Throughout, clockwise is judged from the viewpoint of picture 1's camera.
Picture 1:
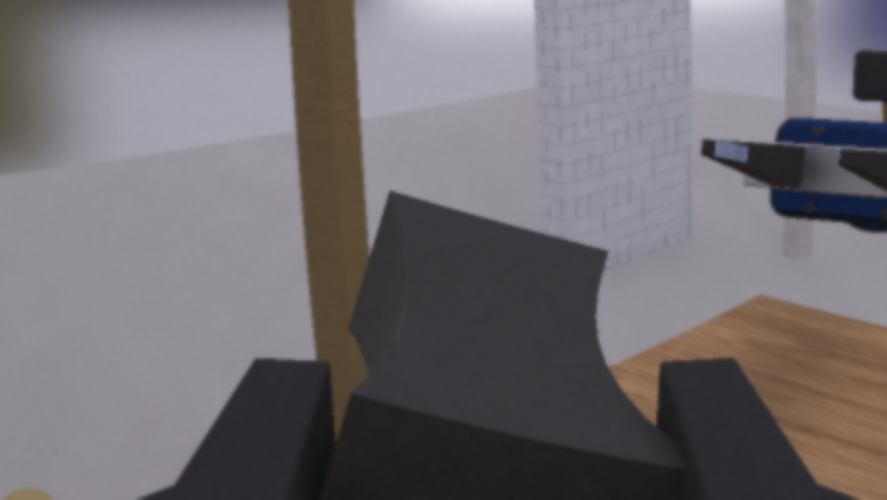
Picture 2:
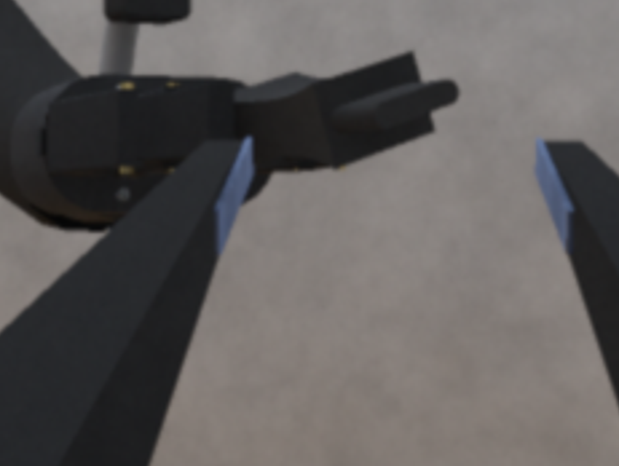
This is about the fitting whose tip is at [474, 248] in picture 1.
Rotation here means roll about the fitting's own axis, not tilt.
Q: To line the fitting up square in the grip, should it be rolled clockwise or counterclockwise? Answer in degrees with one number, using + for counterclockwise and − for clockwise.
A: +17
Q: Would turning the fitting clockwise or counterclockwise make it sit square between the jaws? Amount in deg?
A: 17° counterclockwise
